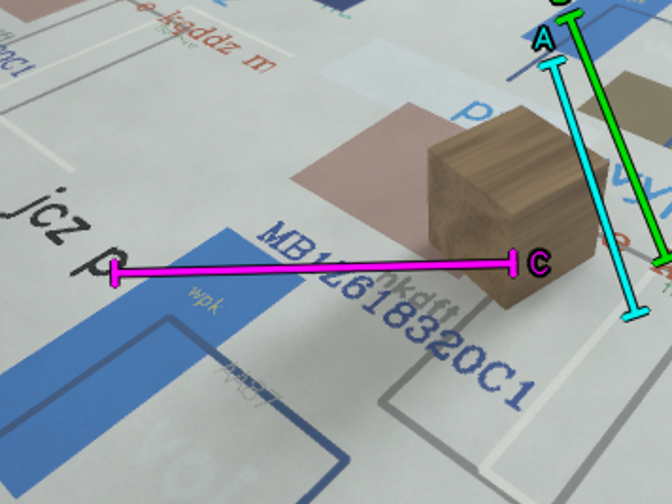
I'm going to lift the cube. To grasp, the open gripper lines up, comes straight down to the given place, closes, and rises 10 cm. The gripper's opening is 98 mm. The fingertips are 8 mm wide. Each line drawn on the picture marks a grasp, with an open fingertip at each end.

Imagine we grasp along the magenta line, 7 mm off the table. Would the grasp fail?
Yes.
